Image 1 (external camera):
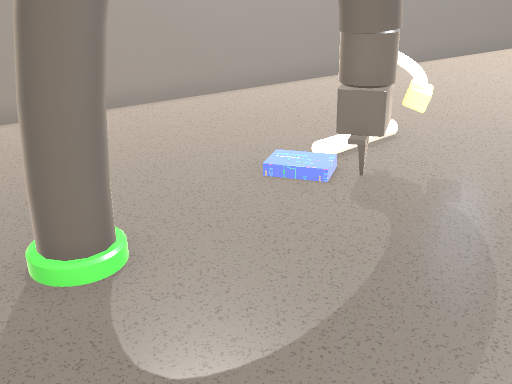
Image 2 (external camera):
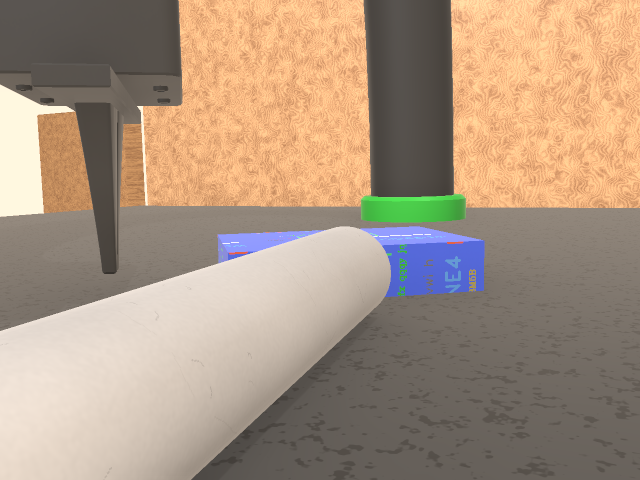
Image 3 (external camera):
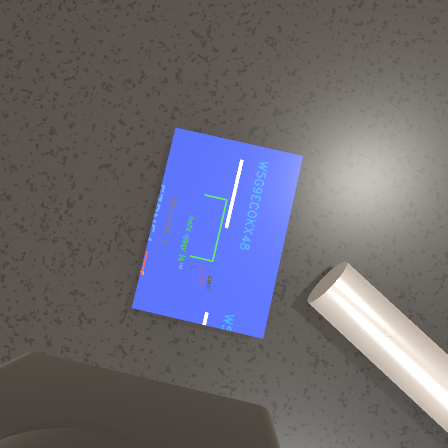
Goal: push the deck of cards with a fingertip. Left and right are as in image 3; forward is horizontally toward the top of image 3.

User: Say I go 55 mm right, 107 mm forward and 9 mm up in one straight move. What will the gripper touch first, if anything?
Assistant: The deck of cards
